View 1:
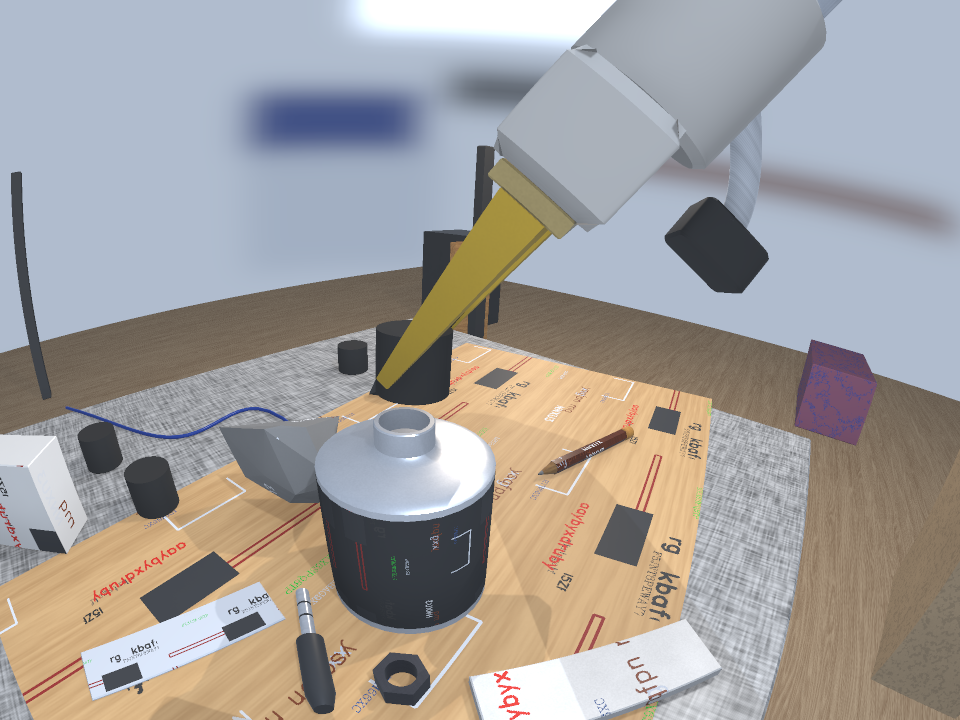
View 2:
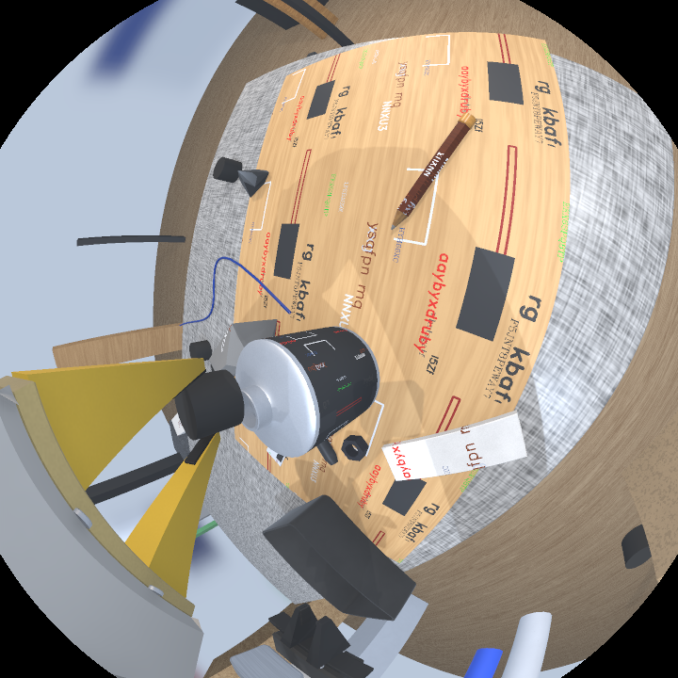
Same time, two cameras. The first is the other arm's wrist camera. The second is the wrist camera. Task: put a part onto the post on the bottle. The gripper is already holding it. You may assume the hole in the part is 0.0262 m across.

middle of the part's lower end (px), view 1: (412, 391)
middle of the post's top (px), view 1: (404, 420)
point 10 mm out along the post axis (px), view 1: (403, 397)
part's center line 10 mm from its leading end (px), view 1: (413, 367)
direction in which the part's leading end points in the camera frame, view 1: [-0.08, 0.95, 0.29]
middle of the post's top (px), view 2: (245, 411)
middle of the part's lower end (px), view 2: (229, 397)
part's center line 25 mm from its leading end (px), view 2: (186, 409)
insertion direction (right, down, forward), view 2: [0.58, -0.18, 0.79]
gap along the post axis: 8 mm
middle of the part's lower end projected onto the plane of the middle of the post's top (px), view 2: (241, 393)
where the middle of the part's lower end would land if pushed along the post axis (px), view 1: (412, 409)
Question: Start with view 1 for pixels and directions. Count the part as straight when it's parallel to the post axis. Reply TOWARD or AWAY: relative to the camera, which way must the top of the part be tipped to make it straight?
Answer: TOWARD
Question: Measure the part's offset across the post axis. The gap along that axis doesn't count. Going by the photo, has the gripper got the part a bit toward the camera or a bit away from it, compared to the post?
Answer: A bit away from the camera, 10 mm.
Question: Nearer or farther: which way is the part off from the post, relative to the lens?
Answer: Farther
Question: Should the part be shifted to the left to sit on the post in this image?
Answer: Yes
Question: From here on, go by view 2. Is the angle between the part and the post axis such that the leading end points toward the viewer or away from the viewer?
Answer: away
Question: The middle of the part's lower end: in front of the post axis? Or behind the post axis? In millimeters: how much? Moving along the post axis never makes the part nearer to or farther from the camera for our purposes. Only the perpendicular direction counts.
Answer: in front, 4 mm
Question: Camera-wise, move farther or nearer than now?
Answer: Farther
